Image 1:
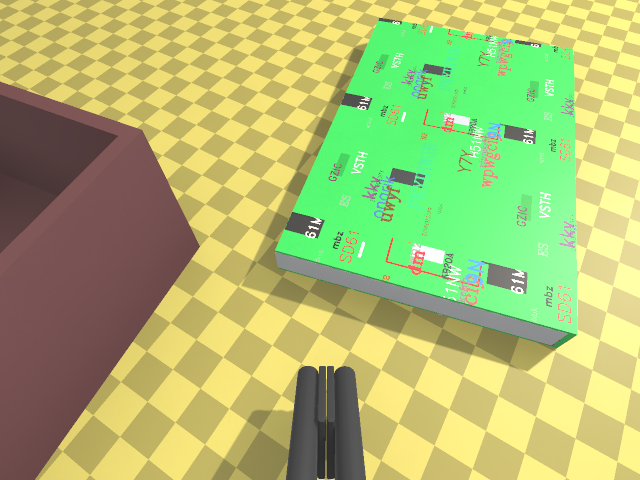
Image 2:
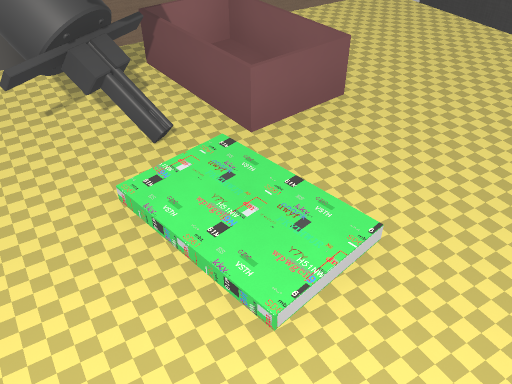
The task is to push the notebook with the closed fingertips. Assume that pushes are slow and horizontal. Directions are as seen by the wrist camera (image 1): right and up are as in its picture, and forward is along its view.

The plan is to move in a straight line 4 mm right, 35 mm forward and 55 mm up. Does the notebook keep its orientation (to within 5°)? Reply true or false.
false

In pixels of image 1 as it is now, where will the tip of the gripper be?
(336, 200)

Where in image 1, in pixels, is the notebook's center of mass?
(446, 143)

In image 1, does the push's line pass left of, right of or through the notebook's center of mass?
Left of it
